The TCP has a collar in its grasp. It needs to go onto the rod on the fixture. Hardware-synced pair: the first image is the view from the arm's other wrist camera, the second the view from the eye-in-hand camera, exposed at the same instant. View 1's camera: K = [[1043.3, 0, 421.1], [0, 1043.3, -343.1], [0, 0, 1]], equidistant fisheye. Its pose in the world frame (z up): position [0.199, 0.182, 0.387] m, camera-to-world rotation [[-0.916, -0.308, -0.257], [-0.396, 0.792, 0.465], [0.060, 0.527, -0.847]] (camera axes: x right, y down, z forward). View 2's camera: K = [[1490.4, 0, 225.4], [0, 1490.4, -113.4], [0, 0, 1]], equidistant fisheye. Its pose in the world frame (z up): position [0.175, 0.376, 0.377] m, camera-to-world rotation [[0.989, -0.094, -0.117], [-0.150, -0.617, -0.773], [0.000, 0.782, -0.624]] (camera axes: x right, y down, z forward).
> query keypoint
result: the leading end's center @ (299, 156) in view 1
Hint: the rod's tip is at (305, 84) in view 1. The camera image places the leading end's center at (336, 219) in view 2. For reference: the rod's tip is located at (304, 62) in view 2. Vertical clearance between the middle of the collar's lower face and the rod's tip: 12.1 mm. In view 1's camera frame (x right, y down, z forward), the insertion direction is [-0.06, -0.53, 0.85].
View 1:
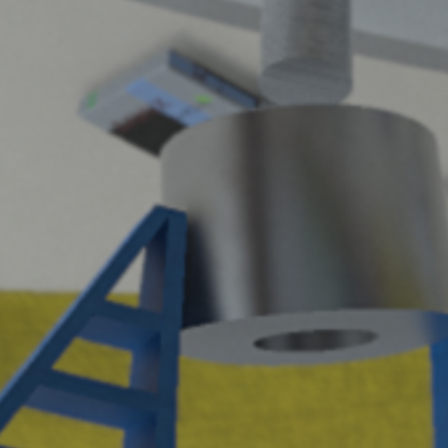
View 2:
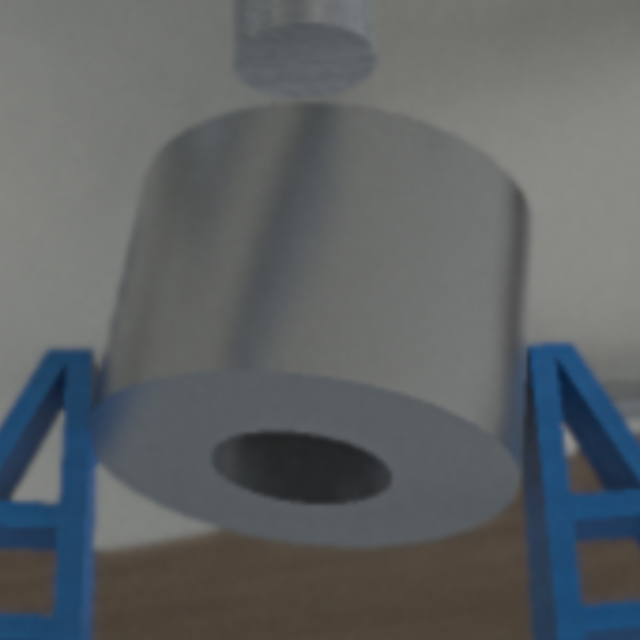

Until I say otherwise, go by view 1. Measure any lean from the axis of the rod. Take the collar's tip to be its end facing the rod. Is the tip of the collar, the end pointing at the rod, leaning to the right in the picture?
No

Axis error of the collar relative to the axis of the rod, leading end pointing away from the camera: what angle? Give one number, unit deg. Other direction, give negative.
-10

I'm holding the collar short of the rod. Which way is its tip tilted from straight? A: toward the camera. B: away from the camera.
A

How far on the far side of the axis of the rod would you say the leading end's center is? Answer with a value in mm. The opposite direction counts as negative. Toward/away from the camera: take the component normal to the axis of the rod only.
-3.6
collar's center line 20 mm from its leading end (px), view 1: (315, 336)
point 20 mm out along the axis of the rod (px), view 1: (303, 236)
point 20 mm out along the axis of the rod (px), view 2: (312, 302)
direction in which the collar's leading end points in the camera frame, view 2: [0.16, -0.70, 0.70]
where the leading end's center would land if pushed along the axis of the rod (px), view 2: (330, 81)
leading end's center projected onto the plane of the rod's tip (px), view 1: (300, 66)

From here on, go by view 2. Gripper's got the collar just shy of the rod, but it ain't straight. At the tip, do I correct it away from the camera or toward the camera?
Toward

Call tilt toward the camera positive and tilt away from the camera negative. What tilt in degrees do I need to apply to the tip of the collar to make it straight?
+7°
